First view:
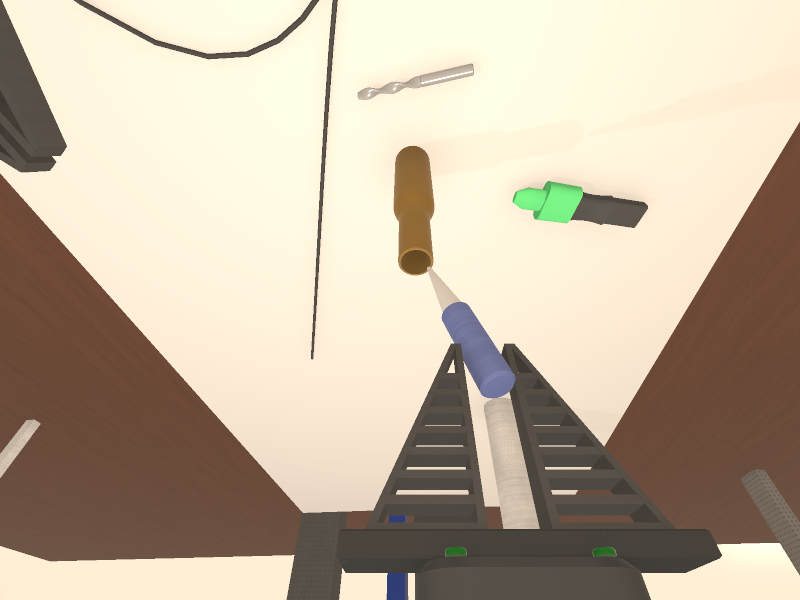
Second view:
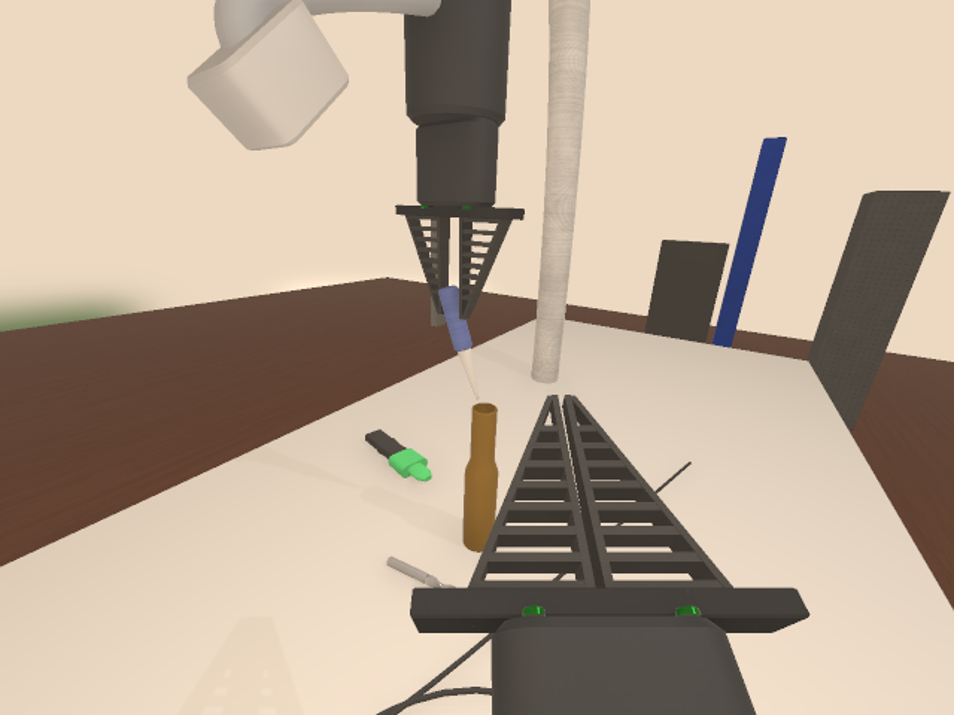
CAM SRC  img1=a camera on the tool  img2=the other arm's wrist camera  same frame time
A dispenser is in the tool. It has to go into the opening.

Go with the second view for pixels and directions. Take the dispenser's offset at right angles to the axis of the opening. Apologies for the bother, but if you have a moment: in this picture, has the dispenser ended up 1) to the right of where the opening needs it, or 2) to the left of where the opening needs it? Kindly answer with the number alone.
2
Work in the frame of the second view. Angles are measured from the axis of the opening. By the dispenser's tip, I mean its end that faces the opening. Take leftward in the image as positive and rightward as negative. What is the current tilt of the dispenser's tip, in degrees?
-16°
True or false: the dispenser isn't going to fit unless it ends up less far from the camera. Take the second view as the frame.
True
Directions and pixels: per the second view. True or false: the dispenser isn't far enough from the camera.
False
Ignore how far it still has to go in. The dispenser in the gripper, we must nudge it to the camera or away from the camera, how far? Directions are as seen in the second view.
To the camera, 3.8 mm.
